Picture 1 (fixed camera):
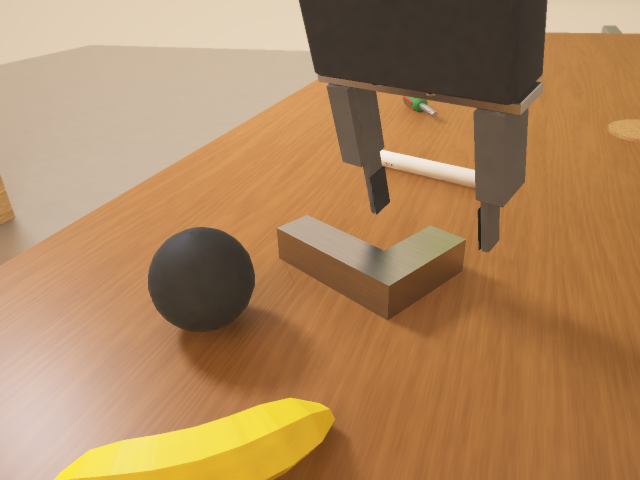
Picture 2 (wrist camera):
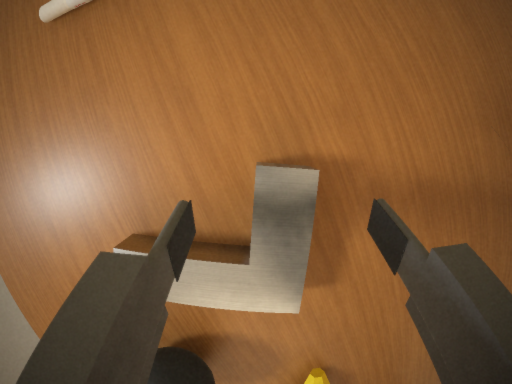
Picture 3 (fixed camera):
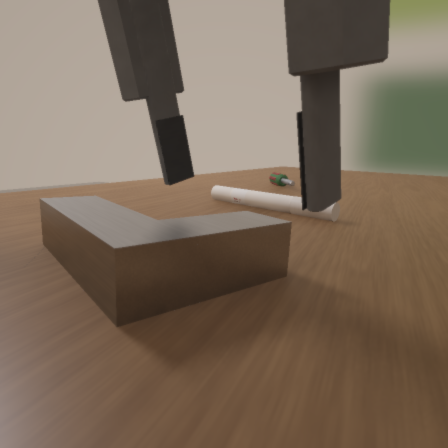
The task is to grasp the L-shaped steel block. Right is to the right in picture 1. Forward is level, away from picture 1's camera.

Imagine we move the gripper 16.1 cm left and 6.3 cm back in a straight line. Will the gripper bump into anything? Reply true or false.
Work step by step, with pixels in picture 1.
Path of the gripper's tip: (430, 224) to (162, 284)
Height above the table: 3.8 cm to 3.8 cm
After 10.7 cm, a finger hits the ball at (222, 241).
Answer: true
